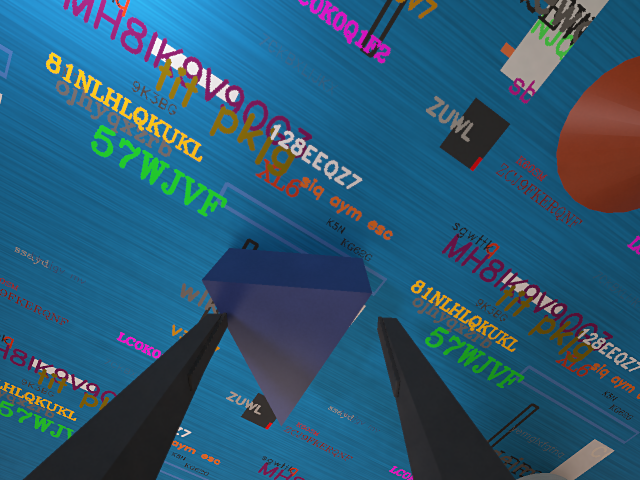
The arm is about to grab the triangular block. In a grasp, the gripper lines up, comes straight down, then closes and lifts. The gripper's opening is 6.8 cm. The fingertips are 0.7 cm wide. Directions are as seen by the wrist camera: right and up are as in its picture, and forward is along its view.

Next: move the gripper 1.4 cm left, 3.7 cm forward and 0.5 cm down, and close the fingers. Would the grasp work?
Yes

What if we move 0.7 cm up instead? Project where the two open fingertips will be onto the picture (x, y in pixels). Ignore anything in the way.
(227, 302) and (377, 306)

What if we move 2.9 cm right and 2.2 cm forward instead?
(294, 307) and (424, 311)

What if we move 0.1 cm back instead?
(227, 319) and (377, 323)

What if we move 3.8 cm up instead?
(227, 235) and (377, 238)
